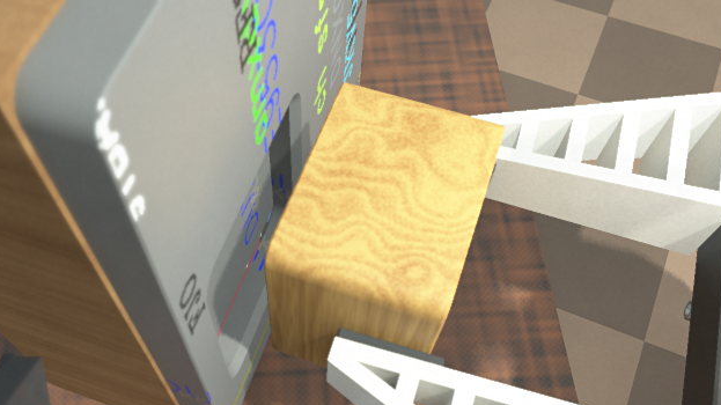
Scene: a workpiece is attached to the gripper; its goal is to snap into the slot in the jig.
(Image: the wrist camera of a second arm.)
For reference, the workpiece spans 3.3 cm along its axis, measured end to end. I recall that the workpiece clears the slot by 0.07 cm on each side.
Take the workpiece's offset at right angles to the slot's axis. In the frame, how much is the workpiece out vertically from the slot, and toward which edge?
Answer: 7 mm, toward the top edge
